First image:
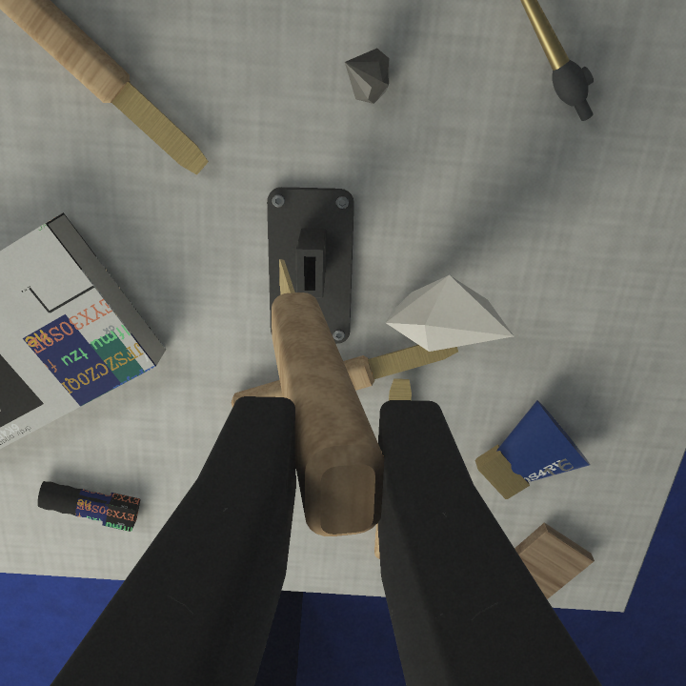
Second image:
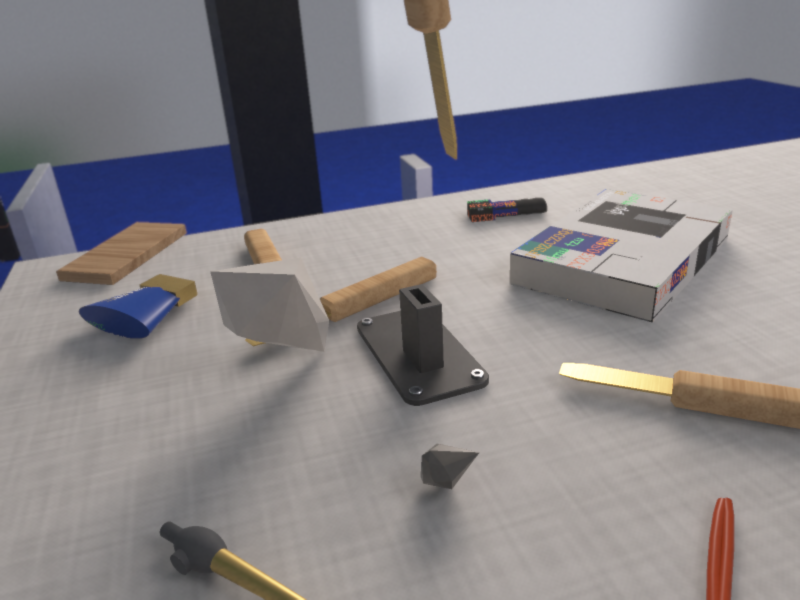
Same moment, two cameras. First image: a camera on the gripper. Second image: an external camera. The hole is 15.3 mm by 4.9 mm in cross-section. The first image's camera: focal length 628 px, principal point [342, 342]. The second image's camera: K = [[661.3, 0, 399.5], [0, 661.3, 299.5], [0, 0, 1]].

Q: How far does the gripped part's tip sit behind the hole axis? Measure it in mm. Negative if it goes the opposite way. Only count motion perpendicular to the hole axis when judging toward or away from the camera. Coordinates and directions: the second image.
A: -19.8
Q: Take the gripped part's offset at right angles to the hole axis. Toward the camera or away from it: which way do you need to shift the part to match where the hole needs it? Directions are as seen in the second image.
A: Away
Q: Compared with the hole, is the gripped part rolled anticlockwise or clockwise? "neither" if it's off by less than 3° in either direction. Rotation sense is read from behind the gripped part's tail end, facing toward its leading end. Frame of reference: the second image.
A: neither
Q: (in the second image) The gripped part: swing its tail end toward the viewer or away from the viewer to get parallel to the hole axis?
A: Away
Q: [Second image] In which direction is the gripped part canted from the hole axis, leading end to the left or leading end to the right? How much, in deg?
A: 8° right
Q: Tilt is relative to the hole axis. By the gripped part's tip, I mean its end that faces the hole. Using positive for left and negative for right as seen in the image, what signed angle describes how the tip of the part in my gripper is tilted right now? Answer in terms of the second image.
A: -8°
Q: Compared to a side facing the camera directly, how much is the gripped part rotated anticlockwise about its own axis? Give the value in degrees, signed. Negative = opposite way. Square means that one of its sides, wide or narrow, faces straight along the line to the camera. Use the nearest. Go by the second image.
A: +22
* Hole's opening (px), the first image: [309, 273]
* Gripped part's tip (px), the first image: [280, 271]
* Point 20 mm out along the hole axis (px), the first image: [307, 290]
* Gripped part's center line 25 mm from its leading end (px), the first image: [287, 295]
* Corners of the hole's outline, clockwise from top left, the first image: [304, 256], [315, 256], [315, 290], [304, 290]
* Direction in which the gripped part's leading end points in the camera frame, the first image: [-0.17, -0.37, 0.91]
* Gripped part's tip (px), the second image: [451, 156]
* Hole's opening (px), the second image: [419, 296]
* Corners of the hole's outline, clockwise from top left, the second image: [408, 290], [418, 288], [431, 302], [421, 304]
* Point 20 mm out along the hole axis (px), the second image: [417, 254]
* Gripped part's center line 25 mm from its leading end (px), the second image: [440, 88]
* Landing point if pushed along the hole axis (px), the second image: [454, 316]
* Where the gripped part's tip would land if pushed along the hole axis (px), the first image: [295, 218]
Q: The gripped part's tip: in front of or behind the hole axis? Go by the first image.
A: In front
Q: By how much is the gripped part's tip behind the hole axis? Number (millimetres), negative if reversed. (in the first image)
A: -22.2
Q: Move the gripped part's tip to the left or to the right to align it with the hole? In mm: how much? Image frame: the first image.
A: 10.6 mm right
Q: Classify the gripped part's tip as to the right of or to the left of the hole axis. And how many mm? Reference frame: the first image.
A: 10.6 mm left
